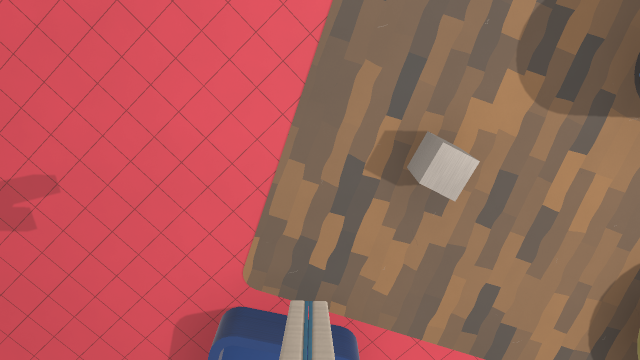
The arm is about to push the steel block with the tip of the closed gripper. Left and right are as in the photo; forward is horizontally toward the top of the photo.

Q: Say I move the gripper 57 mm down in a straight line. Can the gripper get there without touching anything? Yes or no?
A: Yes
